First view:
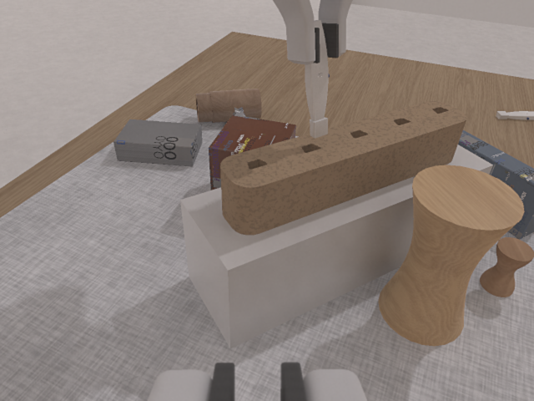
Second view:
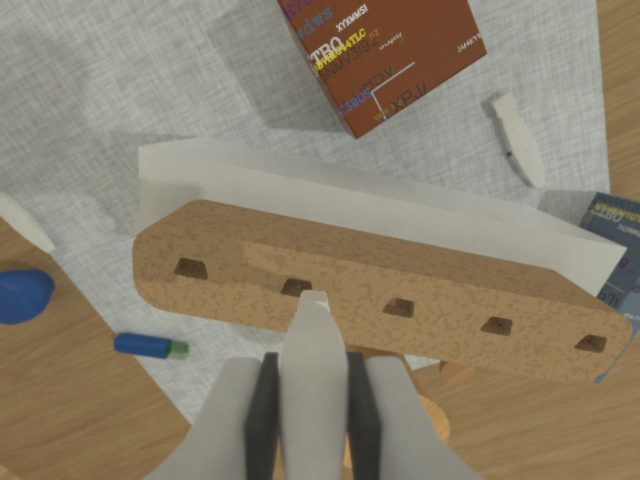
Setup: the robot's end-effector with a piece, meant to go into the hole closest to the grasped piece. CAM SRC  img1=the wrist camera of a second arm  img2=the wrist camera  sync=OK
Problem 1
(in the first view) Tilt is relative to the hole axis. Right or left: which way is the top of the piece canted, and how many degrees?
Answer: Left, 8 degrees
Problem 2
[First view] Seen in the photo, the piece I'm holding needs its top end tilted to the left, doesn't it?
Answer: No
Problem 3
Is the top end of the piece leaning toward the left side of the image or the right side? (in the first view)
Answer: Left side
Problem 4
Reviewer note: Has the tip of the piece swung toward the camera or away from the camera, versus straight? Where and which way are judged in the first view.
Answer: The tip has swung 9° toward the camera.
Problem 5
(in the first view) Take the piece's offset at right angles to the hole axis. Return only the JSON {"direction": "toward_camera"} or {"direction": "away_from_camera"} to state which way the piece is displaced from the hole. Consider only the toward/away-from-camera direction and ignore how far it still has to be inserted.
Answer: {"direction": "away_from_camera"}
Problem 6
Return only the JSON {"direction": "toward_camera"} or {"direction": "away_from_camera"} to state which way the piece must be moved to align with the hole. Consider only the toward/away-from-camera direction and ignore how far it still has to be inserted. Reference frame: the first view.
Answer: {"direction": "toward_camera"}
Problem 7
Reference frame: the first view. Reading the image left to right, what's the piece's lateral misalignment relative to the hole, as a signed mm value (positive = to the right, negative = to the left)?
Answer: +3.6 mm
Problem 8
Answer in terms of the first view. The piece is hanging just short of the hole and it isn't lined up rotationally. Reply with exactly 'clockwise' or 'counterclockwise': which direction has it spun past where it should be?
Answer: counterclockwise
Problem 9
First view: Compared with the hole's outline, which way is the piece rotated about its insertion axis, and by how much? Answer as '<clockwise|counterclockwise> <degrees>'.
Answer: counterclockwise 7
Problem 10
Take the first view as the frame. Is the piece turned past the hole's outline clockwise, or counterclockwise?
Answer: counterclockwise
